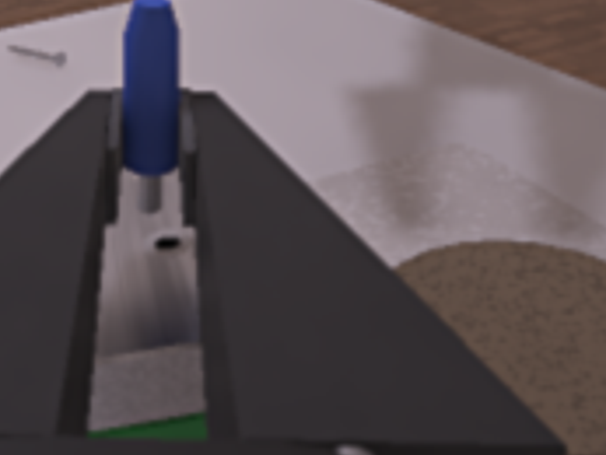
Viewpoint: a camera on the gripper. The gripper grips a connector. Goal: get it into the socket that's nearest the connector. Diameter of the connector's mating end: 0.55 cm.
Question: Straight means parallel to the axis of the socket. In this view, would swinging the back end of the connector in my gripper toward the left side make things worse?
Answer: No
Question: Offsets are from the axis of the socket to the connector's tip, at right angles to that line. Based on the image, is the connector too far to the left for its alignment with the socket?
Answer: Yes
